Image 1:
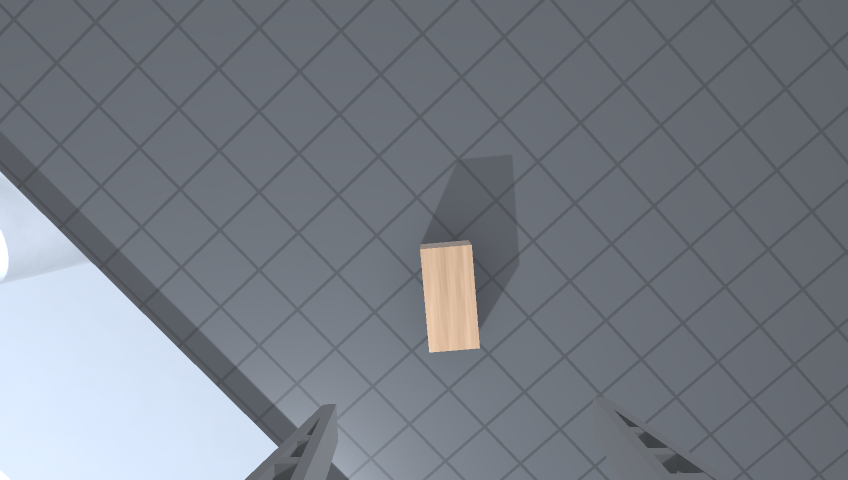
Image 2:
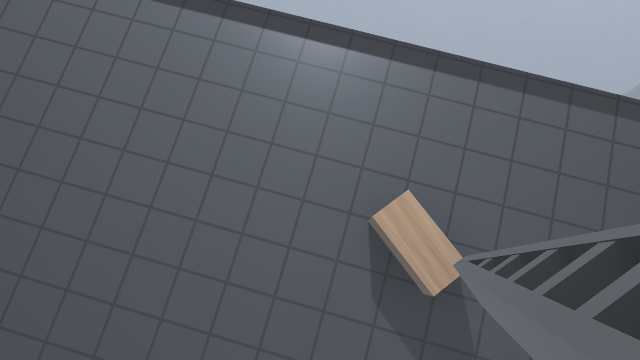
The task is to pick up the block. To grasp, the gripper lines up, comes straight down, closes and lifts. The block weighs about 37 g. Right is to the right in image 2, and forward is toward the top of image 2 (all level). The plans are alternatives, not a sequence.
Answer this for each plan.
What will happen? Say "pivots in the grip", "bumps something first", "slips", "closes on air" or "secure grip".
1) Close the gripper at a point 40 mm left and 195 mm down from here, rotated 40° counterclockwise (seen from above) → slips
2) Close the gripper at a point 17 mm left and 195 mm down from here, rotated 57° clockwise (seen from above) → bumps something first
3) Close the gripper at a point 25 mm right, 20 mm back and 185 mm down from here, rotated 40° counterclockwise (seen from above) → slips
